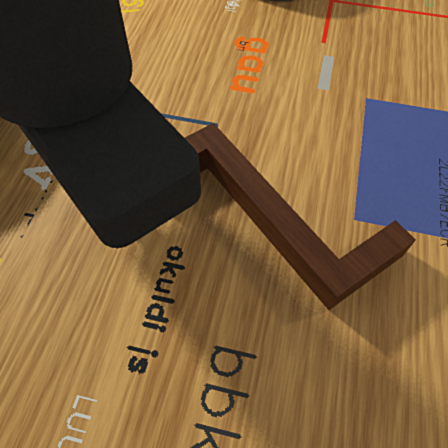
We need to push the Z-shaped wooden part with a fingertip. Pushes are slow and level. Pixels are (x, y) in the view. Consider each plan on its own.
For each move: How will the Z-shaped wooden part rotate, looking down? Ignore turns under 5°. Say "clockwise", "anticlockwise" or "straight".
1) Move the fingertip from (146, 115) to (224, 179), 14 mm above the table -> straight
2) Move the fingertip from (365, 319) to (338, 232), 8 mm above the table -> anticlockwise
